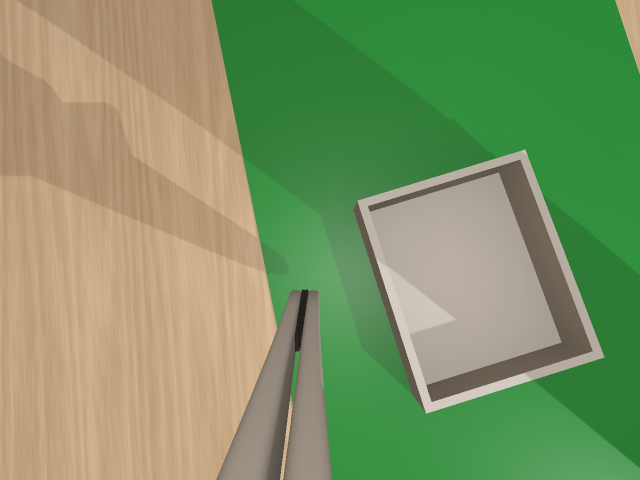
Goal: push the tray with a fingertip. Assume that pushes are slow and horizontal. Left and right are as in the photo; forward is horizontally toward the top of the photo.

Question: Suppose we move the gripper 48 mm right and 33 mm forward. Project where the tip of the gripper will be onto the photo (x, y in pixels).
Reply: (401, 230)

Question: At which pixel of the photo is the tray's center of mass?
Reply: (463, 276)

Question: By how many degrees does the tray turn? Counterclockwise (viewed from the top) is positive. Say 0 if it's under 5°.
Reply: -17
